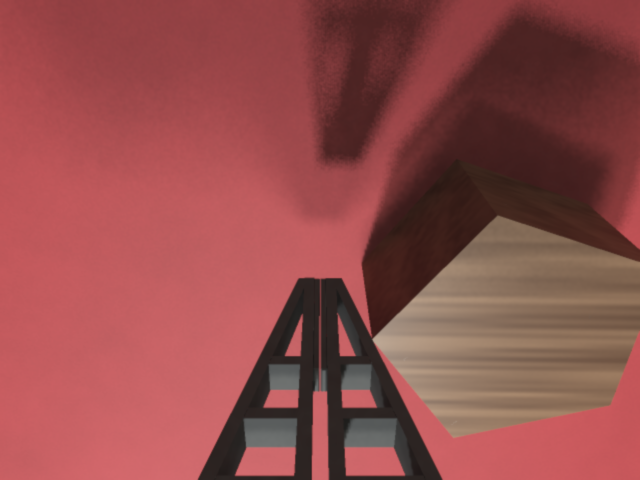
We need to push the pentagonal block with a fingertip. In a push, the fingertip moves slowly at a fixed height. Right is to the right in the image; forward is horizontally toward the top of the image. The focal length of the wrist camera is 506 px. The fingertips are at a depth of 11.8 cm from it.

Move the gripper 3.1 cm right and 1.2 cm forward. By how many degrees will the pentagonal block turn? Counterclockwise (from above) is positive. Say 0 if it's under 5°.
-20

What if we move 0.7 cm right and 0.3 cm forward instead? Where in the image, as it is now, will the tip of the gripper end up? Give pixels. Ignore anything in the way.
(350, 275)
